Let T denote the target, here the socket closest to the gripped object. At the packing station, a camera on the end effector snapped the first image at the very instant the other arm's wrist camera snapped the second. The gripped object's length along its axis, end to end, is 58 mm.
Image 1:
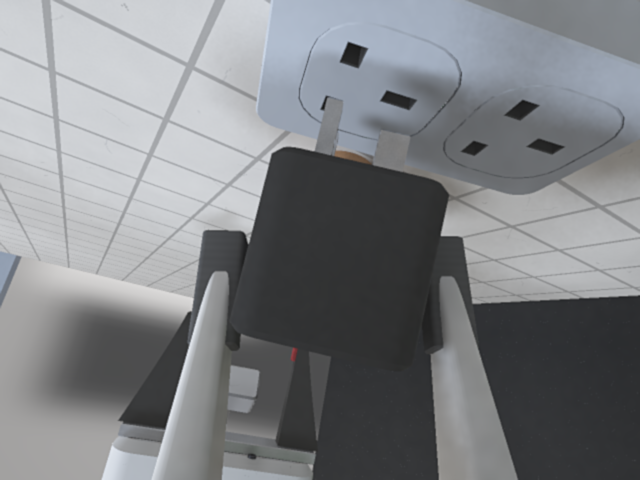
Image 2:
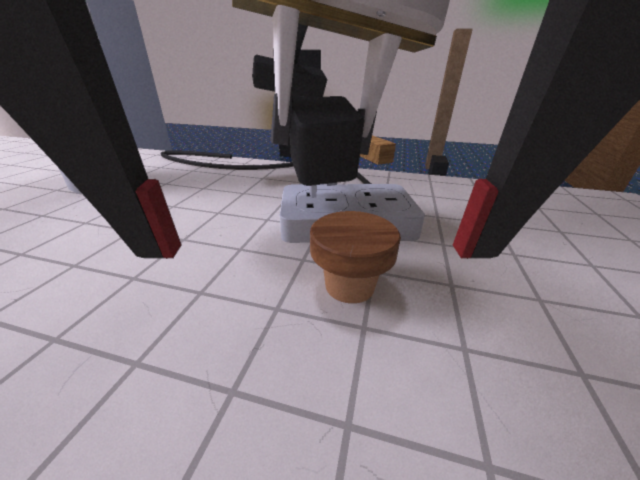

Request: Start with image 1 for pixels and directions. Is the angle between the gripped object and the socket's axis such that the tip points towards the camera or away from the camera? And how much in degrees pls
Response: Towards, 13 degrees
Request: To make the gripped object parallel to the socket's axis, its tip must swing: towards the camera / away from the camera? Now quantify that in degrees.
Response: Away, 13 degrees
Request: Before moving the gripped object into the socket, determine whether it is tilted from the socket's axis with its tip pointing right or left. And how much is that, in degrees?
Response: Right, 4 degrees
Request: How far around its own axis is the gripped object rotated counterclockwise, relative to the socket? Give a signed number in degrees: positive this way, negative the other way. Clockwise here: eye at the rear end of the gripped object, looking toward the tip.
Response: 10
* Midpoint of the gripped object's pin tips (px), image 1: (367, 127)
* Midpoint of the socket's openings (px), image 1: (373, 92)
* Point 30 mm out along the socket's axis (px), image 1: (357, 189)
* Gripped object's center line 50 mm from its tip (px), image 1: (325, 308)
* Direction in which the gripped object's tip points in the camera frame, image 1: [0.23, -0.97, 0.08]
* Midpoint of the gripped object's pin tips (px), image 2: (322, 185)
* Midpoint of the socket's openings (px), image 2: (321, 199)
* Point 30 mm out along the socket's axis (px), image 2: (322, 162)
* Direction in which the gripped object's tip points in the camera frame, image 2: [-0.01, 0.71, 0.71]
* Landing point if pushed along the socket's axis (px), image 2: (321, 199)
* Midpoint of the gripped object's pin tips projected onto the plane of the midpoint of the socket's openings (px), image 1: (373, 92)
